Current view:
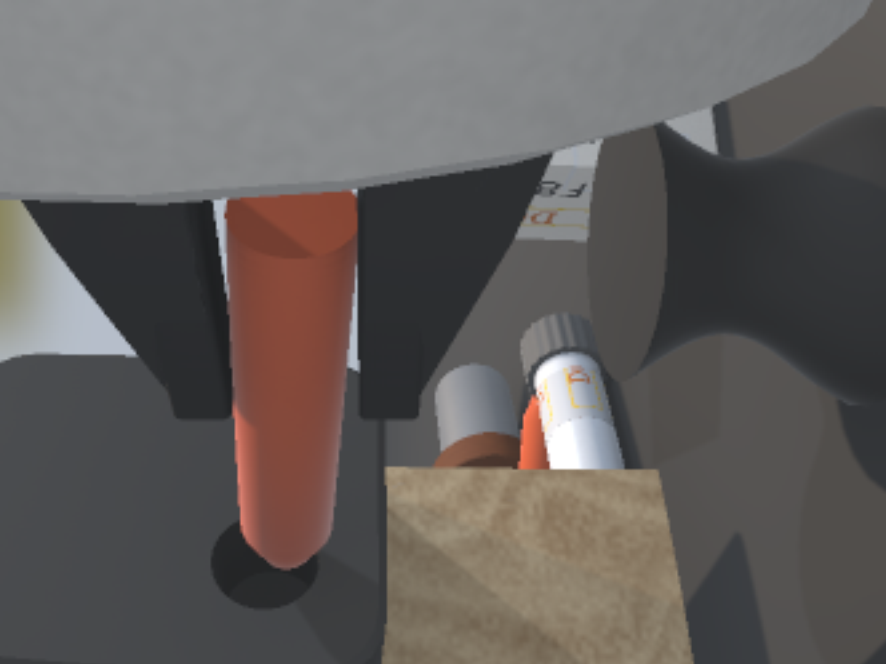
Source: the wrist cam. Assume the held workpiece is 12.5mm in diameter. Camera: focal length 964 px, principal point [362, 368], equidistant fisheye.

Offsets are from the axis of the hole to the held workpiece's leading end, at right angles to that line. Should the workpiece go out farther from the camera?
No
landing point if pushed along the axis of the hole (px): [286, 551]
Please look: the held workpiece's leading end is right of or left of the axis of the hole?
right
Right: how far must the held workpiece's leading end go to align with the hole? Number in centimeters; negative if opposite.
-0.32
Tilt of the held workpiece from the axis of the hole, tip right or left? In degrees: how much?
left, 2°
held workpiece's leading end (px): [286, 547]
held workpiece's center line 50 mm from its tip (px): [290, 304]
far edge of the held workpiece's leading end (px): [284, 526]
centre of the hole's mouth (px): [265, 560]
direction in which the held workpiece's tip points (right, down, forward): [-0.07, 0.63, 0.77]
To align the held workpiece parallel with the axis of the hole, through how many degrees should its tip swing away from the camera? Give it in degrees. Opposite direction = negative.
0
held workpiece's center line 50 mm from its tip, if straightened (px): [269, 303]
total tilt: 2°
